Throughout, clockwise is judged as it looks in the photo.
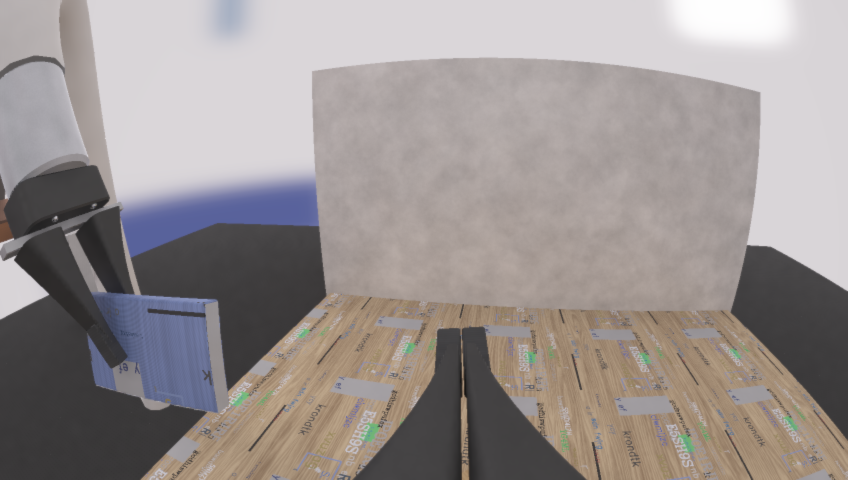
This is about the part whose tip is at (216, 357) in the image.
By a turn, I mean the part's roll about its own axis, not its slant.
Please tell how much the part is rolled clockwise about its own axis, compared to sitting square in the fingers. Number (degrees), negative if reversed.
18
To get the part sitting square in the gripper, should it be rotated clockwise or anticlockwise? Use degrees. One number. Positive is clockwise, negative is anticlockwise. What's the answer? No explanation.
-18
